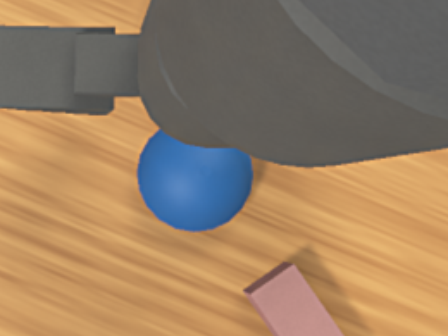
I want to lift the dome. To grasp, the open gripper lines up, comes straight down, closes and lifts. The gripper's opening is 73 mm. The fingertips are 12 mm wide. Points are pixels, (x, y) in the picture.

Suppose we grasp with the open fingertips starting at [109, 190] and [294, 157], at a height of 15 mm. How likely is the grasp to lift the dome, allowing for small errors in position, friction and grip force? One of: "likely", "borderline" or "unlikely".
unlikely
